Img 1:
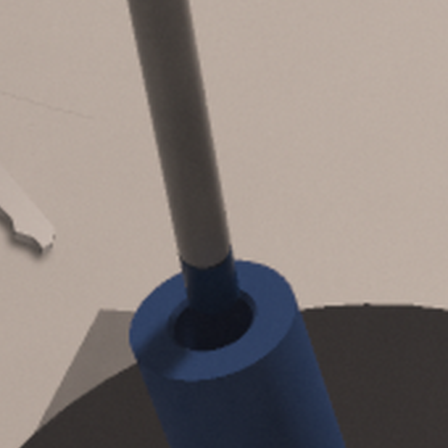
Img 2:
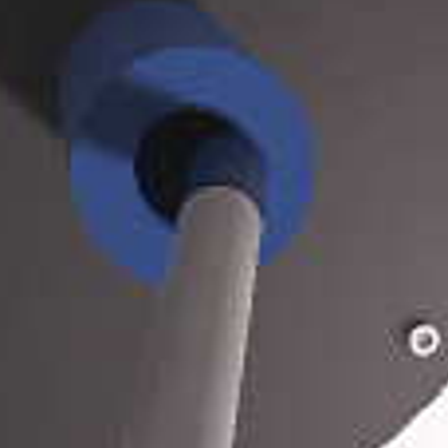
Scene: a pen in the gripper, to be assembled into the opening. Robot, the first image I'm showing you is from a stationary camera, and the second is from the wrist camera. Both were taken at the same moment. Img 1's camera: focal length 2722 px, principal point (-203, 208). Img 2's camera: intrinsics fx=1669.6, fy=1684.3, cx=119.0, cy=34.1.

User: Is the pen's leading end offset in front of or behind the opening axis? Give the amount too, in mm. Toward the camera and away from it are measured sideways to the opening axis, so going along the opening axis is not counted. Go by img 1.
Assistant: 3.7 mm behind
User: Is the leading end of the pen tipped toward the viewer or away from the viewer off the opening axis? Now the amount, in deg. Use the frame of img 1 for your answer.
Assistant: 16° away
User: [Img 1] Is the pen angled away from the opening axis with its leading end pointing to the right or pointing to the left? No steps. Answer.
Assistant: Left
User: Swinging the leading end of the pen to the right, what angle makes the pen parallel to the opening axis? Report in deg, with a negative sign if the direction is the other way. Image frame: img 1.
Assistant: 5
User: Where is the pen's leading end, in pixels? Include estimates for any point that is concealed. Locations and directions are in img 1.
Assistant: (213, 296)
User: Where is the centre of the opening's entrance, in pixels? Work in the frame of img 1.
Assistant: (211, 318)
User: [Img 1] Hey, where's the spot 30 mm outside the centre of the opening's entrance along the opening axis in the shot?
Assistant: (159, 174)
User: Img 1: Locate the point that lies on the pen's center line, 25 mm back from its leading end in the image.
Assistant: (196, 204)
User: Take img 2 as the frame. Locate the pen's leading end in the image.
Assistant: (231, 165)
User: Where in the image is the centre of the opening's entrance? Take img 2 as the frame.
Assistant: (193, 169)
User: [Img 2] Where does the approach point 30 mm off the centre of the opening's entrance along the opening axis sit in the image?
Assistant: (228, 236)
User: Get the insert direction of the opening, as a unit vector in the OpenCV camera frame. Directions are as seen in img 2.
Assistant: [-0.06, -0.12, 0.99]
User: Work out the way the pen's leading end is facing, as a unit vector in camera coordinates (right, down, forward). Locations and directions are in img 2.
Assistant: [0.14, -0.33, 0.93]
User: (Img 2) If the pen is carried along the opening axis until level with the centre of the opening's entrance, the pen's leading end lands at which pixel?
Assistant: (229, 163)
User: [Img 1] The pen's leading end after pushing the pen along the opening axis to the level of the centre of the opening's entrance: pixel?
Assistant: (215, 300)
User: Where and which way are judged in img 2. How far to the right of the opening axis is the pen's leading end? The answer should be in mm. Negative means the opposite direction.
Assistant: 3.9
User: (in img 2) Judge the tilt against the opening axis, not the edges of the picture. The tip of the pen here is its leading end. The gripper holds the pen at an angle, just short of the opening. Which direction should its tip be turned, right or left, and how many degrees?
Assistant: Left, 11 degrees
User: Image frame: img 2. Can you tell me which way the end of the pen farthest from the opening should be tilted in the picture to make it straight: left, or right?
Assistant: Right
